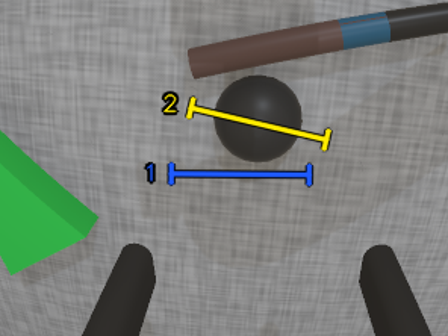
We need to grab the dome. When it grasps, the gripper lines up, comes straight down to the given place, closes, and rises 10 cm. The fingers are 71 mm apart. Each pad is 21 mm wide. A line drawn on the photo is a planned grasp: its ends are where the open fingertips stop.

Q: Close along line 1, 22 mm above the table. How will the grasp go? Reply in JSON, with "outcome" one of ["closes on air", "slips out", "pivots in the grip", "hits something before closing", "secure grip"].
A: {"outcome": "closes on air"}
